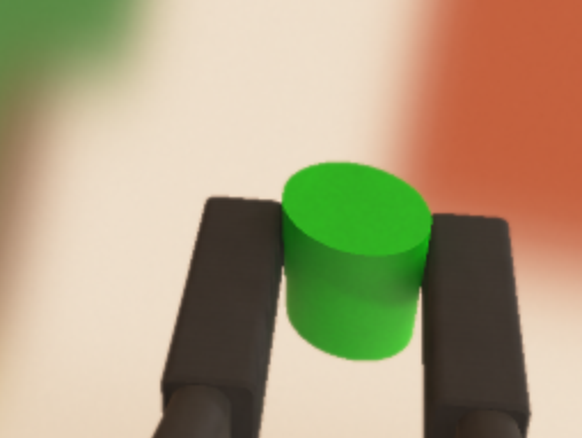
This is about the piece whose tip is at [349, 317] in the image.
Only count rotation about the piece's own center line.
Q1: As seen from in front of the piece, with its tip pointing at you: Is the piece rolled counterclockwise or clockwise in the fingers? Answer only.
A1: counterclockwise
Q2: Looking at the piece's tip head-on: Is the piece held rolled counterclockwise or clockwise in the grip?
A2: counterclockwise
